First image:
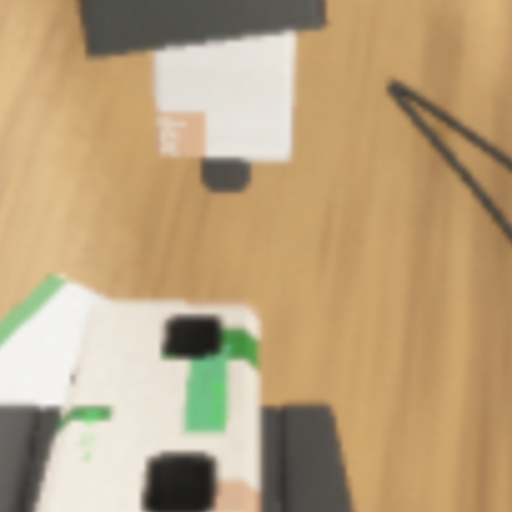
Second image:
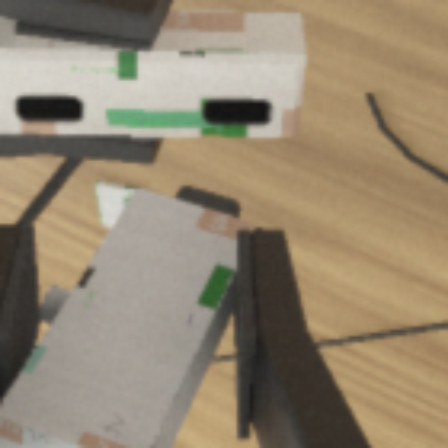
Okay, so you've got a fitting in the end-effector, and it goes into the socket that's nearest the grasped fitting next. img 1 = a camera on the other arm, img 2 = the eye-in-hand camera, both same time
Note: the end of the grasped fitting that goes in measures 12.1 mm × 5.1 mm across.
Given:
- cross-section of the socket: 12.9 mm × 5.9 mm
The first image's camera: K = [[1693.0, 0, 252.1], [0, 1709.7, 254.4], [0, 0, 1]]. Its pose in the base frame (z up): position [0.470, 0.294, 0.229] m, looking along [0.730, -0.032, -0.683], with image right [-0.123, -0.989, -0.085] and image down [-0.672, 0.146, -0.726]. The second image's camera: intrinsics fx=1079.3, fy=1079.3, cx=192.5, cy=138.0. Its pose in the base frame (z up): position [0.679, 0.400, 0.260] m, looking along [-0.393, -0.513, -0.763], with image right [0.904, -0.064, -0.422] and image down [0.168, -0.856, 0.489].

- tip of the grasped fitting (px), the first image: [228, 160]
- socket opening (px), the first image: [193, 335]
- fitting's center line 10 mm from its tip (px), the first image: [229, 79]
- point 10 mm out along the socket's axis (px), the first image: [192, 250]
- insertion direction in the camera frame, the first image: [0.00, 0.95, 0.32]
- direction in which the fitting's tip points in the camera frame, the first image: [-0.02, 0.78, 0.63]
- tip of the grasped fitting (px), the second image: [210, 201]
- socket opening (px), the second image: [237, 112]
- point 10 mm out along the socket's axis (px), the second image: [238, 144]
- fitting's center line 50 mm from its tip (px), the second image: [94, 416]
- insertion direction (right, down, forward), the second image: [0.01, -0.62, 0.78]
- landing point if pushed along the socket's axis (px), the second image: [210, 128]
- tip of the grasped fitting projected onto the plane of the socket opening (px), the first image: [229, 353]
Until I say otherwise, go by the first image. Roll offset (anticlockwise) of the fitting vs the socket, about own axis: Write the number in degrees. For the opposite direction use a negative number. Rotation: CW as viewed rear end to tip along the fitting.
-3
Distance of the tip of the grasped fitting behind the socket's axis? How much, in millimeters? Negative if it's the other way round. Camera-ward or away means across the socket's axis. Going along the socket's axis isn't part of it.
-5.3
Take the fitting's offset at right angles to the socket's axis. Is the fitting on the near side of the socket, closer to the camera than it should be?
Yes
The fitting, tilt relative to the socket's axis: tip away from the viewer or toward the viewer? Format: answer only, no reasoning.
away
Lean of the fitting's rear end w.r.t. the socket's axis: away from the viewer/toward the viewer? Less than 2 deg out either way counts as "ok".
toward
